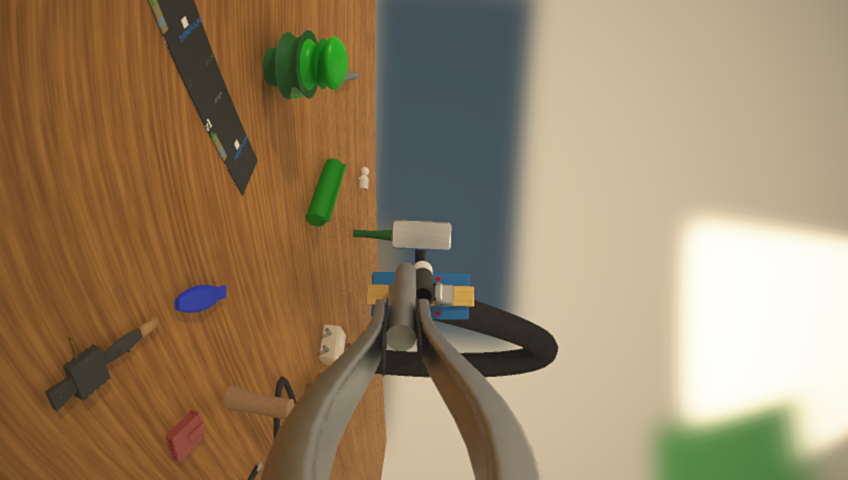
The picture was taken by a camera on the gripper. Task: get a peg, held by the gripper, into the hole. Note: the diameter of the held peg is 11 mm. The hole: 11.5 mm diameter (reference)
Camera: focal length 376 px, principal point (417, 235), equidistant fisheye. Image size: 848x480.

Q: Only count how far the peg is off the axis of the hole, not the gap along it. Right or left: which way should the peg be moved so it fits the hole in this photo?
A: right

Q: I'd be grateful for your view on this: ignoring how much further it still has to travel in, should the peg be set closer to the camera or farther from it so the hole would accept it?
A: farther

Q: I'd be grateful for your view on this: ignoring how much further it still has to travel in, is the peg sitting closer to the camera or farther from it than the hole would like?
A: closer

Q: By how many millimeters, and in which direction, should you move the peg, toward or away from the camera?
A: 26 mm away from the camera
